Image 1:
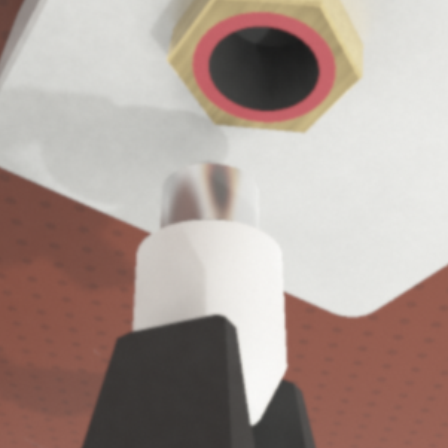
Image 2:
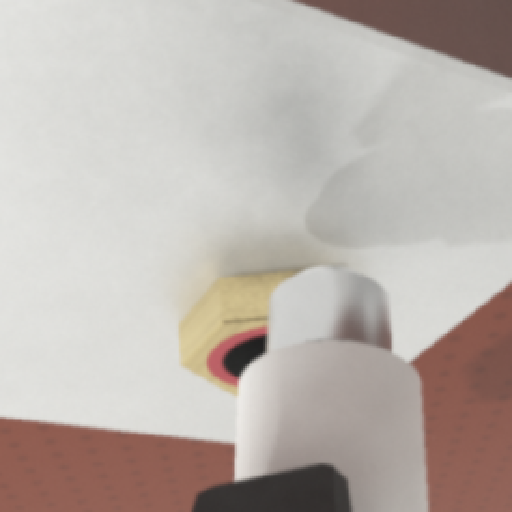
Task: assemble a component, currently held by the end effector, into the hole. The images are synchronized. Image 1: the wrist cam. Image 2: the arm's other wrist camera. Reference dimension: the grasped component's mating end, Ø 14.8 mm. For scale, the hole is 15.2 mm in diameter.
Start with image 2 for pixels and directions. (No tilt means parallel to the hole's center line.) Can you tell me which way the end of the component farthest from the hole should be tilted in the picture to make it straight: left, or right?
Right

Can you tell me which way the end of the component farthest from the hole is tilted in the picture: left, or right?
Left

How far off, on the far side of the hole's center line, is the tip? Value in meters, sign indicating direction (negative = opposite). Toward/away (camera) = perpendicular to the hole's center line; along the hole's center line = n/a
-0.0206

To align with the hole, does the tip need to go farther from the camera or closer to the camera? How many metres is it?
farther, 0.0206 m

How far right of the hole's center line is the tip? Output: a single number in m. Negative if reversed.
0.0080

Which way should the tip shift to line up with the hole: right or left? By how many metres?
left, 0.0080 m

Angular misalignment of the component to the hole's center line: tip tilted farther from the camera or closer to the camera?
farther

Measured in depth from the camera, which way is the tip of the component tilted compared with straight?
Away from the camera
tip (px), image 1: (209,180)
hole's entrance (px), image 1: (263,70)
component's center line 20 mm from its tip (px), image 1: (209,295)
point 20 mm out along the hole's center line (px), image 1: (249,182)
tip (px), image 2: (329,291)
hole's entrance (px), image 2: (276,358)
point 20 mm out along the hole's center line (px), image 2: (290,491)
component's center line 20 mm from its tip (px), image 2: (330,435)
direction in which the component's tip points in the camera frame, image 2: [0.00, -0.87, 0.50]
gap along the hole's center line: 0.0023 m
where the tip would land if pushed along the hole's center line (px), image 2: (327,275)
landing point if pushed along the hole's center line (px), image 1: (211,169)
